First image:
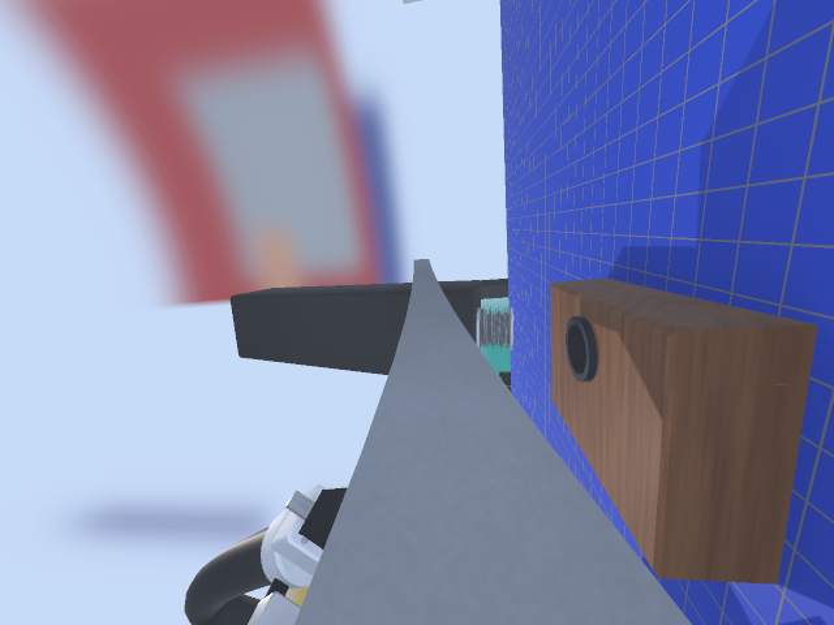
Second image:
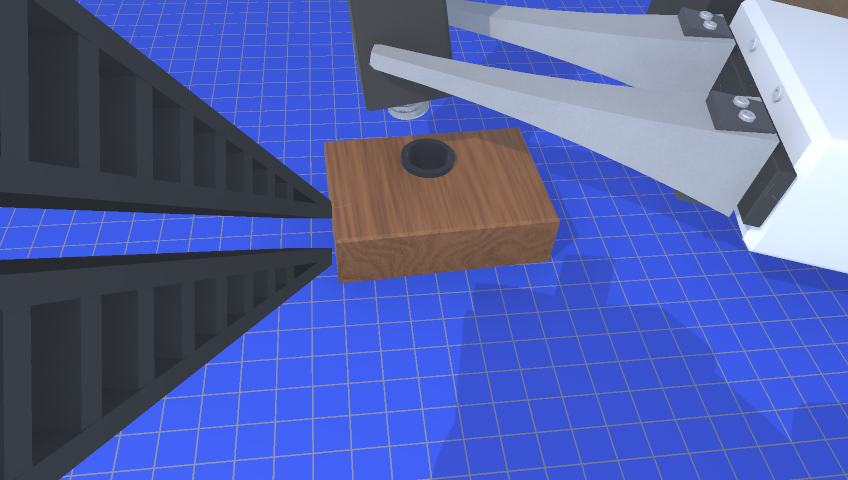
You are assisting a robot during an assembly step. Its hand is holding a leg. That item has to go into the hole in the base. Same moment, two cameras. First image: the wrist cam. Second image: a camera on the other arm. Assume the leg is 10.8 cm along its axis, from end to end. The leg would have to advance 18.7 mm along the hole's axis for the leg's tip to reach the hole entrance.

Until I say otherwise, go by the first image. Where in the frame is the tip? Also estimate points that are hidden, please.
(512, 329)
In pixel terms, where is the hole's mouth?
(576, 348)
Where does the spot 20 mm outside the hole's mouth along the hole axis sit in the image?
(513, 351)
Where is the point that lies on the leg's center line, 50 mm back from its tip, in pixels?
(380, 324)
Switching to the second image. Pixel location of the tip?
(408, 108)
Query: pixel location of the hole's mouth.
(427, 155)
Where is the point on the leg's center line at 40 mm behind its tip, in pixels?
(395, 7)
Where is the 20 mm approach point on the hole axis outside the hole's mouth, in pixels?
(430, 113)
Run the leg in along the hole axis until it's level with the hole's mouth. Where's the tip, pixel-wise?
(407, 147)
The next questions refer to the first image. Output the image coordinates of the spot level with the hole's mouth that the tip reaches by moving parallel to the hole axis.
(568, 326)
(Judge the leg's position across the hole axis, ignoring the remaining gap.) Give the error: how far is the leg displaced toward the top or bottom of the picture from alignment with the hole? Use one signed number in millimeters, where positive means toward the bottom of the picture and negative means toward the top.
-7.7 mm
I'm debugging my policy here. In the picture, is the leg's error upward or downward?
Upward
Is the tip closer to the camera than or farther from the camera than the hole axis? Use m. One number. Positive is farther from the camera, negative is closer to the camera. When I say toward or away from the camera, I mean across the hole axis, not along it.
0.0051
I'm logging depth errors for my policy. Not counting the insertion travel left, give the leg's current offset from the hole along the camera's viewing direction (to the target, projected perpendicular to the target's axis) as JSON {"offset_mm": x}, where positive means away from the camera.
{"offset_mm": 5.1}
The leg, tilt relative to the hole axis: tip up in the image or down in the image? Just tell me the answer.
down
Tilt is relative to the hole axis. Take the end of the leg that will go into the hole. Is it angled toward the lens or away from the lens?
Toward the lens
